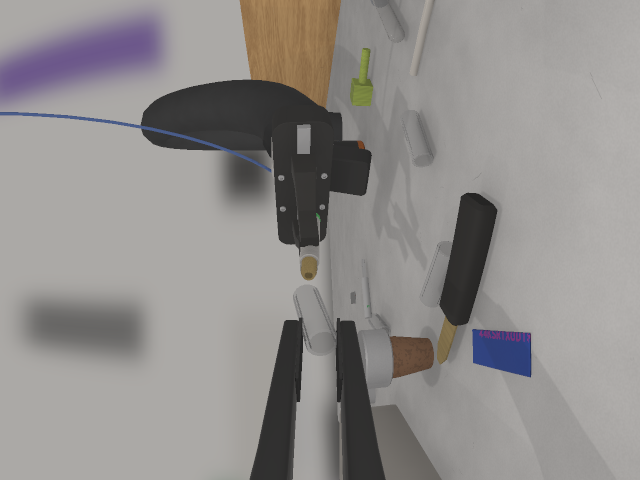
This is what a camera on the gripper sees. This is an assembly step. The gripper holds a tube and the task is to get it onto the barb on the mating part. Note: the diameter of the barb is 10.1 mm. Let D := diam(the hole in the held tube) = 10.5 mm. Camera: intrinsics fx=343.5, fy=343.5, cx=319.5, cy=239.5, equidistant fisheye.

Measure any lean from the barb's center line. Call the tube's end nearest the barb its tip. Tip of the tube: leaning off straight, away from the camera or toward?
Away
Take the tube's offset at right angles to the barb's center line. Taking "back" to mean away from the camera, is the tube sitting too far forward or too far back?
too far forward
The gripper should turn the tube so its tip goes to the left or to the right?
So the tip goes to the right.
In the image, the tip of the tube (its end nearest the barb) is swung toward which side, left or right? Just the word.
left
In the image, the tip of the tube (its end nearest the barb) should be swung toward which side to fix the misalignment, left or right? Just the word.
right
